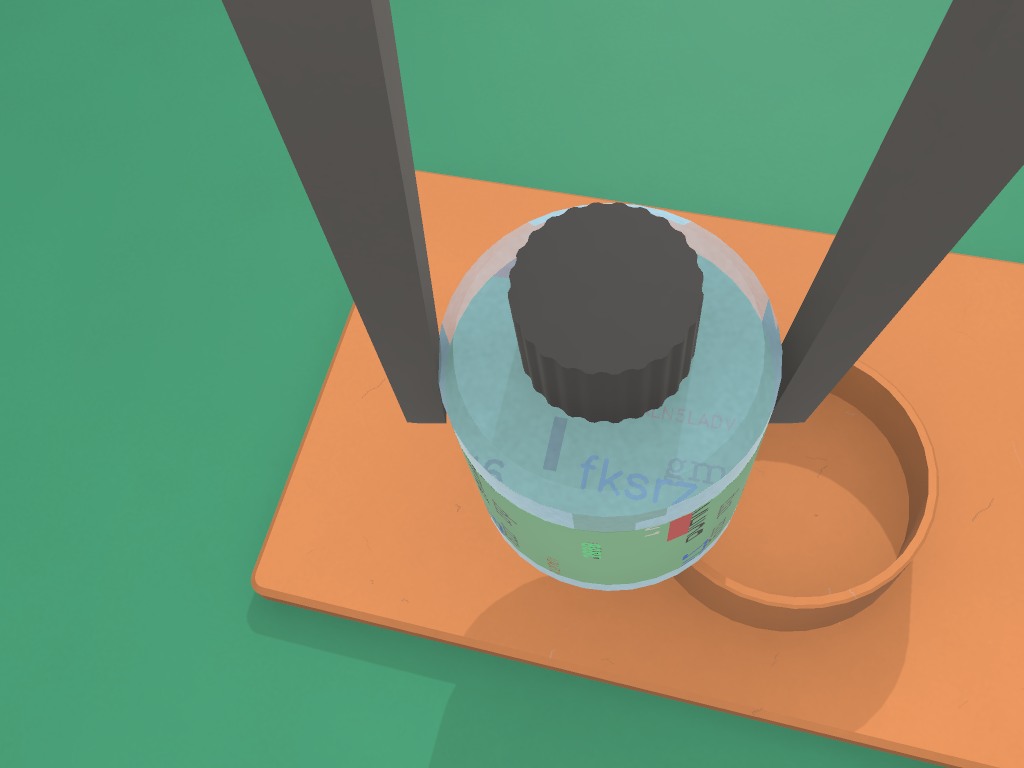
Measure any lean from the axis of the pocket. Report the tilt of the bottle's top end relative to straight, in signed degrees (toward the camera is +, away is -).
+3°
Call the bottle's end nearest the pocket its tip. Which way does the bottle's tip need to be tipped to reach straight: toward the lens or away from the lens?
Toward the lens, by 3°.
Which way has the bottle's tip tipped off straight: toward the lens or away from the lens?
Away from the lens, by 3°.
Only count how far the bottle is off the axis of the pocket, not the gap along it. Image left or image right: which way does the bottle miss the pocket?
Image left
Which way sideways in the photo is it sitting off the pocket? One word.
left
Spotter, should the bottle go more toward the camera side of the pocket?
No
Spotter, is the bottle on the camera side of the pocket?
Yes
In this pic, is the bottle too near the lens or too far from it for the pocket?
Too near
